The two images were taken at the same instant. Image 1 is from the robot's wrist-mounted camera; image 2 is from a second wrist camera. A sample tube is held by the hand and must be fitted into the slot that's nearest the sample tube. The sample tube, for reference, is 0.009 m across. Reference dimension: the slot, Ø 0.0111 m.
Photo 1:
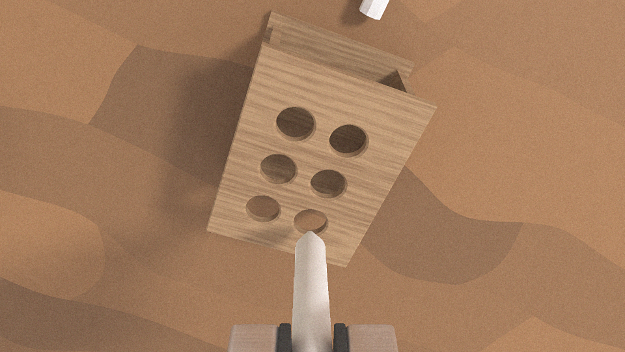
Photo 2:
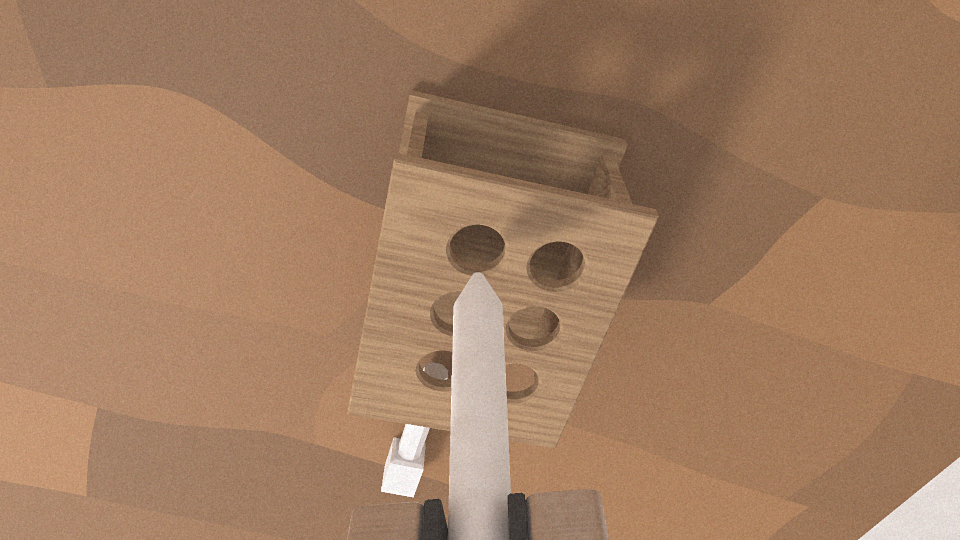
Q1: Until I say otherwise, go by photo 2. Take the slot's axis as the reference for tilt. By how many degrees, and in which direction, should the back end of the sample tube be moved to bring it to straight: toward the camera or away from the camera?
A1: 11.1°, toward the camera

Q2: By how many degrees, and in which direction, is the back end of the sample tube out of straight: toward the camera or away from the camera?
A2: 11.1°, away from the camera

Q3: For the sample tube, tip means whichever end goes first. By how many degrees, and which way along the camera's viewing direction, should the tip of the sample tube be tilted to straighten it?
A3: 11.1° away from the camera

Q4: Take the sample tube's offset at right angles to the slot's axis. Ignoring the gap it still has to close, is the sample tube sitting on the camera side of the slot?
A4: No

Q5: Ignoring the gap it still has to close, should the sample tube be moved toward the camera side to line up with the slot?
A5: Yes
